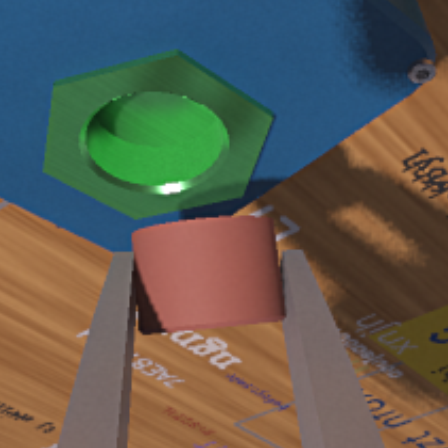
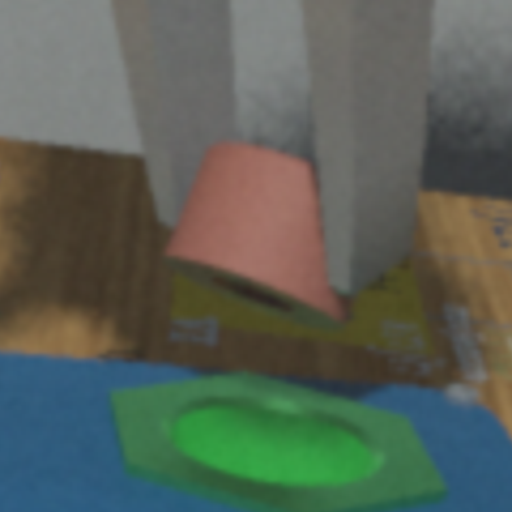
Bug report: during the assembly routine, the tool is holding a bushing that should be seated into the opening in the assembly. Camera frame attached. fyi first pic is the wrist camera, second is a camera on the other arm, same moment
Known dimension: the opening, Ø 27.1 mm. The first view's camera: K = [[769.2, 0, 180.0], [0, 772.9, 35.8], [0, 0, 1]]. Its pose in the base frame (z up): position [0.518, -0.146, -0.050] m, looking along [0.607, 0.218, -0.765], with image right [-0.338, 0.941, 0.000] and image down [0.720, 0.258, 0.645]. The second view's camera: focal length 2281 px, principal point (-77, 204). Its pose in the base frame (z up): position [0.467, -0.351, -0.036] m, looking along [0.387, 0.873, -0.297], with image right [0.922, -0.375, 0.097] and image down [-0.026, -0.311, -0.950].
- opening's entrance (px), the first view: (154, 145)
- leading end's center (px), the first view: (202, 227)
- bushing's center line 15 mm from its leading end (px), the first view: (211, 315)
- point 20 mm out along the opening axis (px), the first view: (151, 231)
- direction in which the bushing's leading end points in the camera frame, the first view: [-0.09, -0.93, 0.35]
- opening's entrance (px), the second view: (272, 438)
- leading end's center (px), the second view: (253, 294)
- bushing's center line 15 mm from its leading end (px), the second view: (293, 192)
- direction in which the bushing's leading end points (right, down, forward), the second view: [-0.38, 0.92, -0.13]
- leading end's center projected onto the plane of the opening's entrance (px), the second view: (235, 410)
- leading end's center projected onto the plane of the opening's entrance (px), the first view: (200, 156)

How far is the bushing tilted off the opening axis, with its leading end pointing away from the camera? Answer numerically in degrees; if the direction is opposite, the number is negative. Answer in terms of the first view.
-29

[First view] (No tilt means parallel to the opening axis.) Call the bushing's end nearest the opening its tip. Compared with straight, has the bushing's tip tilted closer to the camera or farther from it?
Closer to the camera.

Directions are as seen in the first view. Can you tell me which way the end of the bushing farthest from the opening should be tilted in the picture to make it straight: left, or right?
Left

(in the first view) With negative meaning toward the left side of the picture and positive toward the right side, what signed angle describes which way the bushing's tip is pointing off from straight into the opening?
-6°

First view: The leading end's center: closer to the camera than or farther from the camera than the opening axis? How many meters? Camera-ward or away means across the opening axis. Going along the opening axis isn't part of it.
farther, 0.003 m

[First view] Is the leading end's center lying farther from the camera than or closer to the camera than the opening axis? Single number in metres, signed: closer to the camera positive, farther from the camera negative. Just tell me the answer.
-0.003

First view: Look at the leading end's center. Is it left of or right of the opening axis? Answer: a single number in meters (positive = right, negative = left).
0.009

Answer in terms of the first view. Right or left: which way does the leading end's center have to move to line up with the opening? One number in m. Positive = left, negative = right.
0.009
